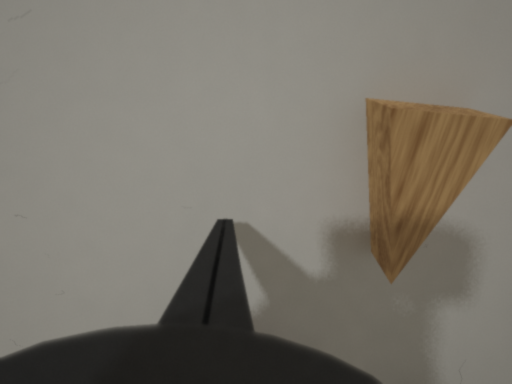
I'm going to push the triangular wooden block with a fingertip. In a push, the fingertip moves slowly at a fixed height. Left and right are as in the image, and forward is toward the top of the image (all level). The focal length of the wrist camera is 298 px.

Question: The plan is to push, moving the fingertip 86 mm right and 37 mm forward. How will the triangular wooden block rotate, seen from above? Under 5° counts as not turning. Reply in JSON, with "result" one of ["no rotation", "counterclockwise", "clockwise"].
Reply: {"result": "clockwise"}

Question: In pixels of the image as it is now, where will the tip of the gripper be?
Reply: (442, 141)

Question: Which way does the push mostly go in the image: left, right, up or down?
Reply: right

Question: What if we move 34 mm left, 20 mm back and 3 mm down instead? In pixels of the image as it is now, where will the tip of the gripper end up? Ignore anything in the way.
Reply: (155, 259)

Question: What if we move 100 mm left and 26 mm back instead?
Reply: (12, 275)

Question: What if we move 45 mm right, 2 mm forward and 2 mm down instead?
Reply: (328, 217)
